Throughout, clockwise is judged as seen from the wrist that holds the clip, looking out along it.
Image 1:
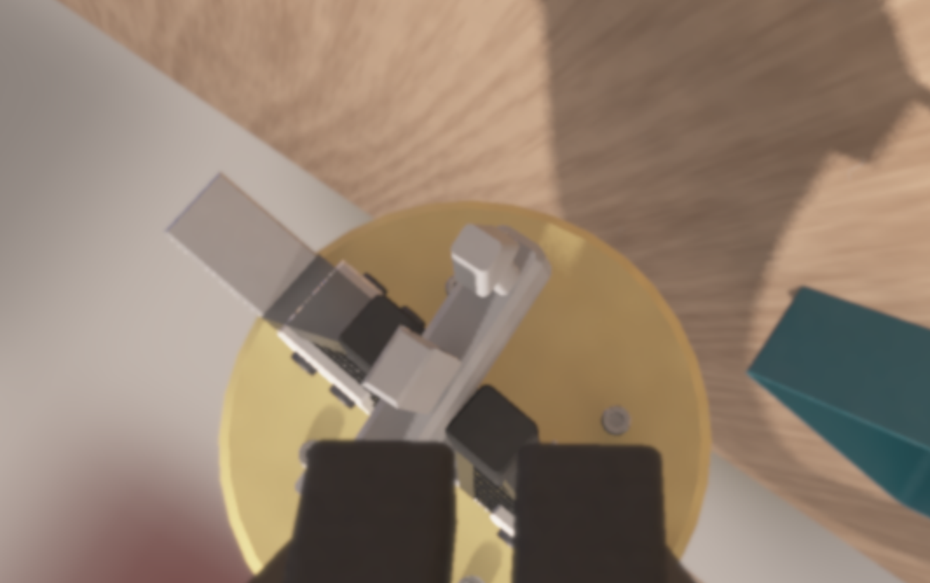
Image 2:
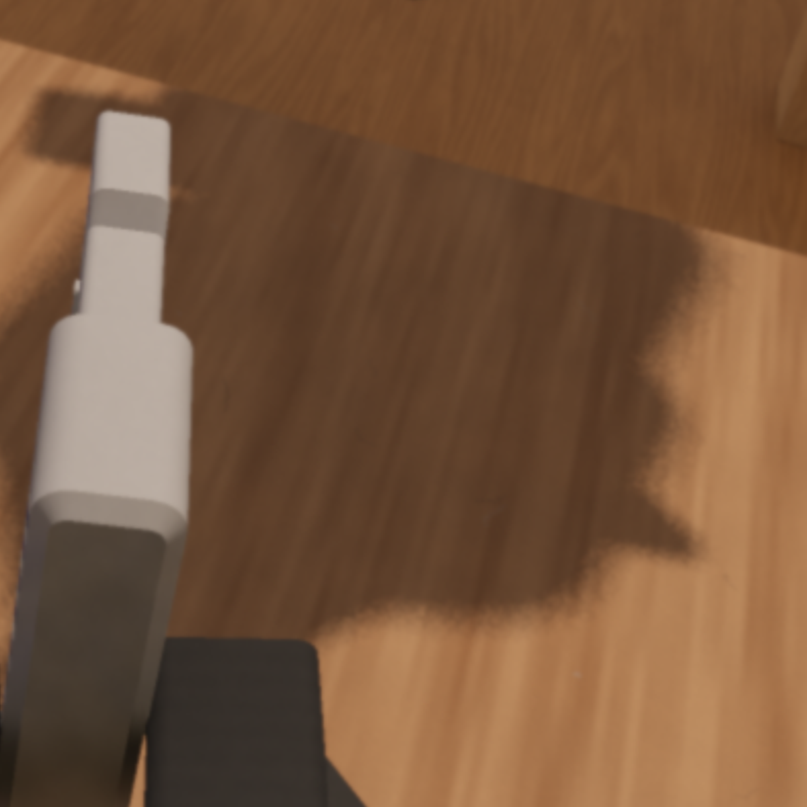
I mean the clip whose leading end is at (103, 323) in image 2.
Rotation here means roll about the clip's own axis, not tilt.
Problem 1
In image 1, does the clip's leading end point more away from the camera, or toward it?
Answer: toward
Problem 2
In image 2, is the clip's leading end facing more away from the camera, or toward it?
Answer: away
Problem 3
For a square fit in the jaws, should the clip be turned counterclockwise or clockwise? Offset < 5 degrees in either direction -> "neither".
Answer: counterclockwise
